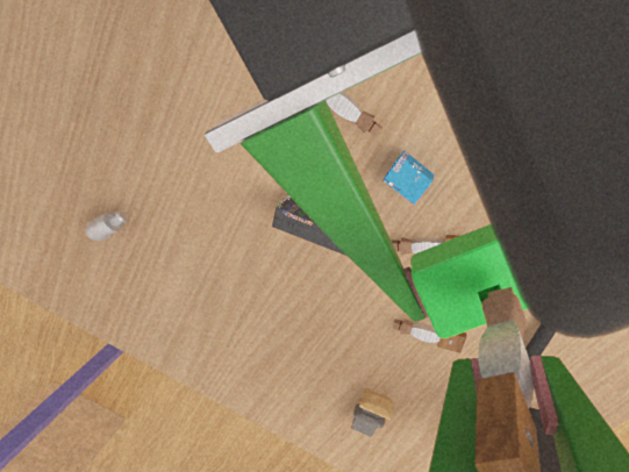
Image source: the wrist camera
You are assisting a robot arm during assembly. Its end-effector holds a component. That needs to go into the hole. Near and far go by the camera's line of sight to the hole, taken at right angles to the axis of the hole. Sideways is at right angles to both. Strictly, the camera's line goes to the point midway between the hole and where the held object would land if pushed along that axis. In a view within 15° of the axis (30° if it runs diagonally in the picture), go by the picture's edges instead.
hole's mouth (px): [491, 297]
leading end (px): [503, 298]
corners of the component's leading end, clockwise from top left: [488, 292], [511, 285], [518, 304], [495, 310]
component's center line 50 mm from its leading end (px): [508, 410]
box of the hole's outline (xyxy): [477, 283, 506, 311]
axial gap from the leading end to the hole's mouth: 9.0 mm
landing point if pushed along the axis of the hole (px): [497, 286]
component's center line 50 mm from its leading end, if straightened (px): [550, 397]
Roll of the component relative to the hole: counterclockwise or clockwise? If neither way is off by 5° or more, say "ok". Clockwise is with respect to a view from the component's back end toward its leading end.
ok
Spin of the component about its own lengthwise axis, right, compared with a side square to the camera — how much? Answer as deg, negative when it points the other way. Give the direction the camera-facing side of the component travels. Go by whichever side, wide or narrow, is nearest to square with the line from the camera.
-14
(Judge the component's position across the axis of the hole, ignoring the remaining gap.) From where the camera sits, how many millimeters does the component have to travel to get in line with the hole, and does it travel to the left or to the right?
3.4 mm, to the left
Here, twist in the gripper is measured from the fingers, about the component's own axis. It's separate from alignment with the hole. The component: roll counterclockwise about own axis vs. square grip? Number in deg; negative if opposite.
21
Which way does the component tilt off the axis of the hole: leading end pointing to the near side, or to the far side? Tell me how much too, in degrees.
0°
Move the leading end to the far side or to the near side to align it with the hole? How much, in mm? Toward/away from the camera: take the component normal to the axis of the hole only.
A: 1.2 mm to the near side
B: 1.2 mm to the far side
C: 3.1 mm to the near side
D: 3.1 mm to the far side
D
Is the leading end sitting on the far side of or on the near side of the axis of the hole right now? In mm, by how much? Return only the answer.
near side, 3.1 mm
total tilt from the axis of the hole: 12°
